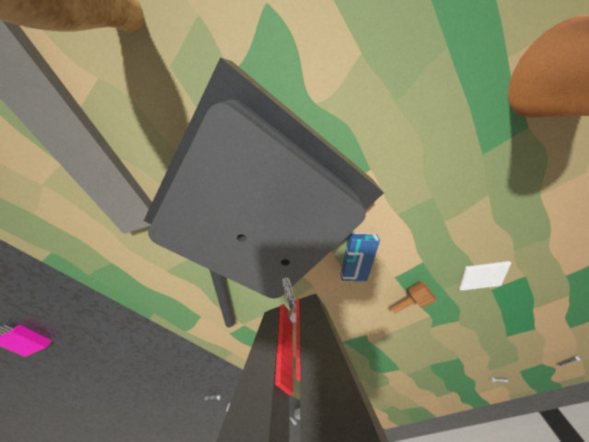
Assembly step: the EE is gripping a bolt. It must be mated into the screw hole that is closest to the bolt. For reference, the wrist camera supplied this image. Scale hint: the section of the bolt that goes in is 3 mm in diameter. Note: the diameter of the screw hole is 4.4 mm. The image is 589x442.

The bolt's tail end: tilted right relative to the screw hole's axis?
Yes
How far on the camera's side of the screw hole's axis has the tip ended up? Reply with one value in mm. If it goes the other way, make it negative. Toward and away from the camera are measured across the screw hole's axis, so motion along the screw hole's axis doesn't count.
7.0
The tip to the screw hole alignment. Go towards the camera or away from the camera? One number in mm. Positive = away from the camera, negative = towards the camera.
7.0
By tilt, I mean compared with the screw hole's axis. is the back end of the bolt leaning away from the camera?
no
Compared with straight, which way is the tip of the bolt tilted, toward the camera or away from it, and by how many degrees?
Away from the camera, 6.6°
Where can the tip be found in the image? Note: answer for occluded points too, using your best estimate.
[285, 280]
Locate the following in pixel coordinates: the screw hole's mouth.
[285, 262]
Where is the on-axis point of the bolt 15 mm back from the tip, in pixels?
[294, 310]
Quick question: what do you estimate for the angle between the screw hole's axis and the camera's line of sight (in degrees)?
42.8 degrees
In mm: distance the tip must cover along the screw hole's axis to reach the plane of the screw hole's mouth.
17.6 mm
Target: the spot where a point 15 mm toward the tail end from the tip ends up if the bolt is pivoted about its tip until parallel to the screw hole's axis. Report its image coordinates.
[284, 314]
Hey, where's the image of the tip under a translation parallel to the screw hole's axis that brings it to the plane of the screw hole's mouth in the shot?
[286, 251]
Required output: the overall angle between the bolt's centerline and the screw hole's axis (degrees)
14.3 degrees
